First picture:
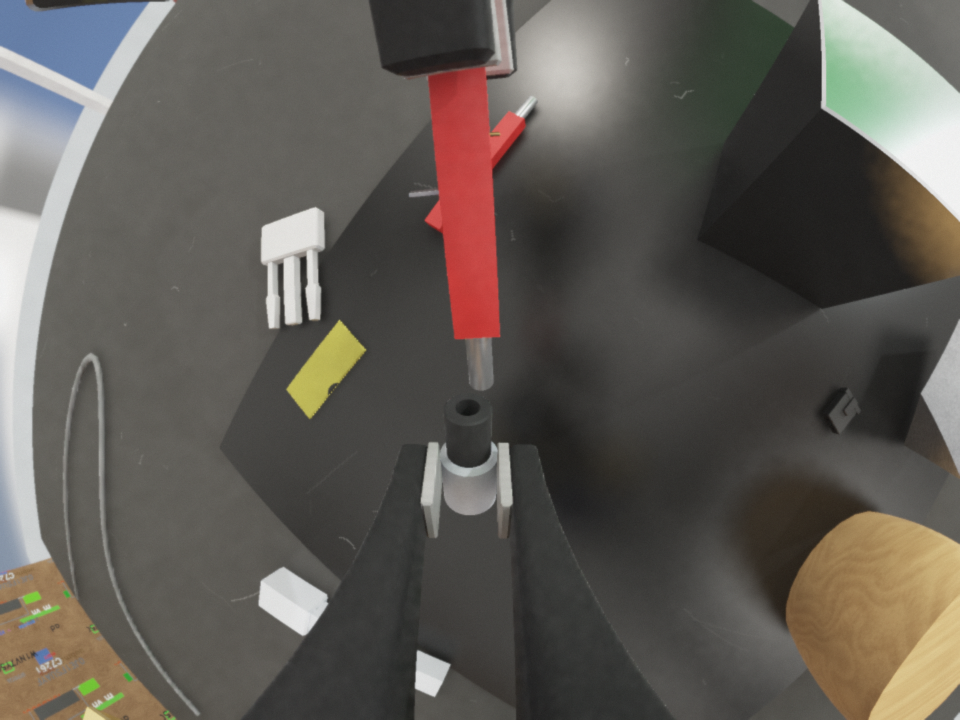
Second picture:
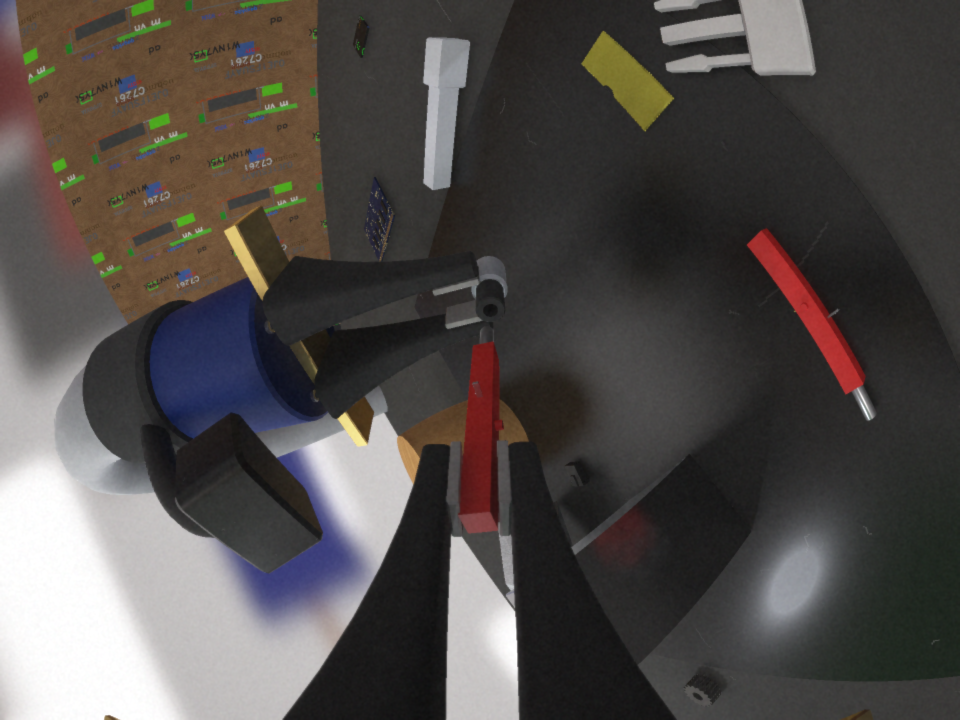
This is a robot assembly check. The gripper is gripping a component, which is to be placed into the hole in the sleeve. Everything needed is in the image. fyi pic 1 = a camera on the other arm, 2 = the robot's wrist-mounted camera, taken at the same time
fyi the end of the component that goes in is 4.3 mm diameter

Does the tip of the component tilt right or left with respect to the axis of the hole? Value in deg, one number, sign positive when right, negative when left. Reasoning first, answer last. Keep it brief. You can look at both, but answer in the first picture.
Tip at (481, 383)
30 mm back along its center line: (468, 217)
If it were straight, that would be at (482, 215)
The difference has a component of 13.3 px left
At about 7.09 px/mm, that's 13.3 / 7.09 = 1.9 mm
Its rear end leans asin(1.9 / 30) = 4° that way, so its tip points right
Answer: 4
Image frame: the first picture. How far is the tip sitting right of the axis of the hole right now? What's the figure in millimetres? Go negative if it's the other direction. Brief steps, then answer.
Tip at (481, 383), hole at (467, 407)
Gap along the axis ≈ 7.5 mm
Pushed straight in, it lands at (481, 414)
Its miss has a component of 13.7 px right
Scale that way ≈ 5.21 px/mm
Offset = 13.7 / 5.21 = 2.6 mm
Answer: 2.6
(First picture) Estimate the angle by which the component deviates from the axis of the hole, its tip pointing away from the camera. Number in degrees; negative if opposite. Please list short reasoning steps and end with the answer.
Tip at (481, 383)
30 mm back along its center line: (468, 217)
If it were straight, that would be at (482, 215)
The difference has a component of 1.3 px towards the camera
At about 1.71 px/mm, that's 1.3 / 1.71 = 0.8 mm
Its rear end leans asin(0.8 / 30) = 2° that way, so its tip points away from the camera
Answer: 2
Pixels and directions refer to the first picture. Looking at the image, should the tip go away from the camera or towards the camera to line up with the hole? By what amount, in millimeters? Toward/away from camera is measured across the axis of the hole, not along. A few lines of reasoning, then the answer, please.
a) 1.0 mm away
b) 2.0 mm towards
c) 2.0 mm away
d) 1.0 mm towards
The first picture: tip at (481, 383), hole at (467, 407)
The second picture: tip at (487, 331), hole at (490, 310)
Let g be the gap along the axis, d the offset away from the first picture's camera, and s the offset to the right in the first picture
s ≈ 2.6 mm
In the first picture it looks 4.3 mm out along the axis: 0.75 g + 0.66 d - 0.01 s = 4.3
In the second picture it looks -1.4 mm across the axis (right is positive): 0.98 d + 0.22 s = -1.4
Solving: g = 7.5 mm, d = -2.0 mm
Answer: c
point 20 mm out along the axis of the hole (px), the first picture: (465, 316)
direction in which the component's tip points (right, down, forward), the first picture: [0.06, 0.80, 0.59]
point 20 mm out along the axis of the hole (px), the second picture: (492, 348)
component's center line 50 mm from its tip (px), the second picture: (481, 457)
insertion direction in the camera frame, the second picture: [0.00, -0.63, 0.78]
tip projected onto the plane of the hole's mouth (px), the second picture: (486, 318)
